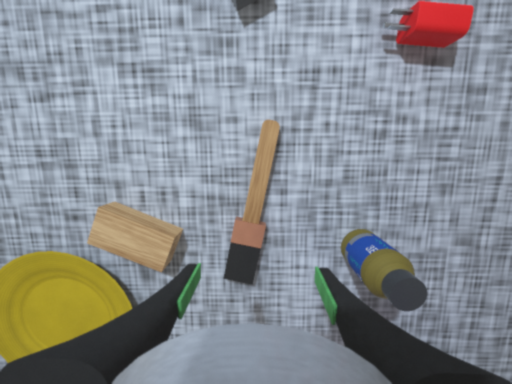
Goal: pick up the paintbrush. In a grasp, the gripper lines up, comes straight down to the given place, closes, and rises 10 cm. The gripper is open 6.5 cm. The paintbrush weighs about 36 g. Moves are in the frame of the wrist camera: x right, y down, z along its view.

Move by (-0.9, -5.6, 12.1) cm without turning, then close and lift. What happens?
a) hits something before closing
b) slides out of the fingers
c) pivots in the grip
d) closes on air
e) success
e

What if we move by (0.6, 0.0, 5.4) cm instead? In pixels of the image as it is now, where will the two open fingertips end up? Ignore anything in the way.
(224, 248) and (306, 250)

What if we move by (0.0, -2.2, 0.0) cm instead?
(201, 231) and (314, 234)
